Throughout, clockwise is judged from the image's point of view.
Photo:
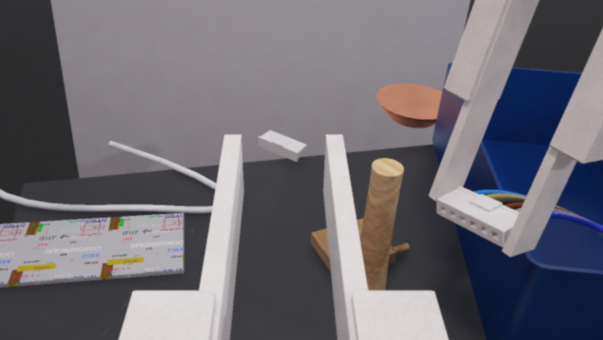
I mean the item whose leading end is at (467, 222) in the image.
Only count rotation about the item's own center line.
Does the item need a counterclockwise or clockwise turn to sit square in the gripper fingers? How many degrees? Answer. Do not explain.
13° clockwise
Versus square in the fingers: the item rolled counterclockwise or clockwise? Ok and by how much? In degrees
13° counterclockwise
